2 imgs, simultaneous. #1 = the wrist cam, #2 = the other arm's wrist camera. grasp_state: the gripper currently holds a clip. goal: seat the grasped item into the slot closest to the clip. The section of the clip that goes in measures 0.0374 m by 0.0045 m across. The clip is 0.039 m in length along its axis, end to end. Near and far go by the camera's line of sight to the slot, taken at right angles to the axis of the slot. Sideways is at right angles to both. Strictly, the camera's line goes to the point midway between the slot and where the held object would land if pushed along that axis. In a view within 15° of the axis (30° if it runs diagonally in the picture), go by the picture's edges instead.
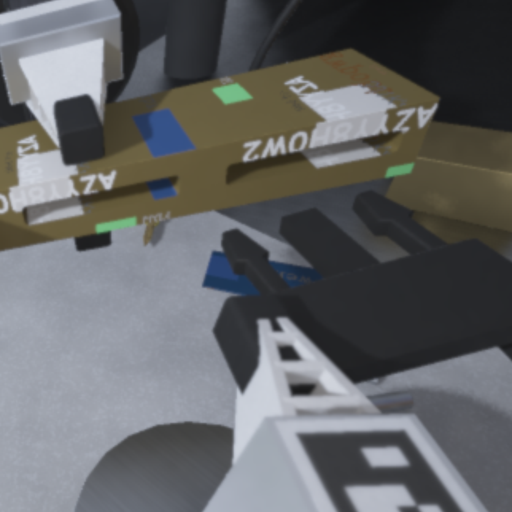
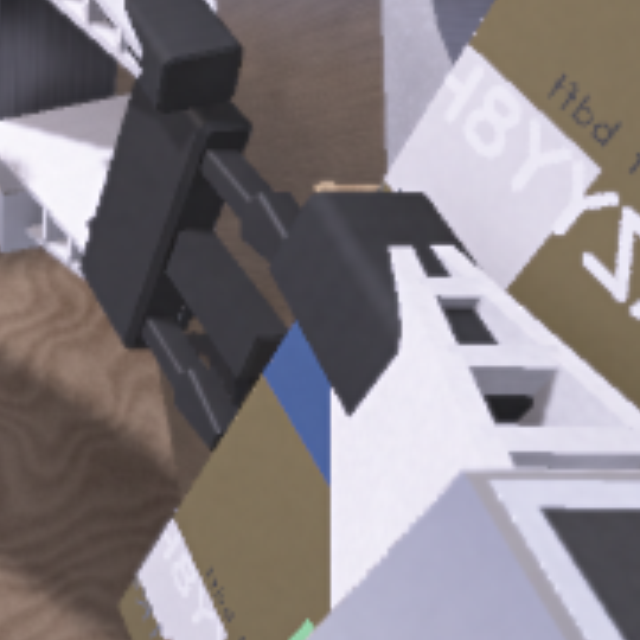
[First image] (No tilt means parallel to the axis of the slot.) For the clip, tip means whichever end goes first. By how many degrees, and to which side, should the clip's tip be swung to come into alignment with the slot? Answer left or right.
5.4 degrees, right

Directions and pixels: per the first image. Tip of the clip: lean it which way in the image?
Right

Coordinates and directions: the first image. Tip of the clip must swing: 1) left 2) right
2

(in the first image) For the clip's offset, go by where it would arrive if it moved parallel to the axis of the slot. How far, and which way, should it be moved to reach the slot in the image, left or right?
10.4 mm right

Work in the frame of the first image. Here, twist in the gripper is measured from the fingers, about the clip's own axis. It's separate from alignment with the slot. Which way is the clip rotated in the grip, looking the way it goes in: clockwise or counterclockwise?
counterclockwise
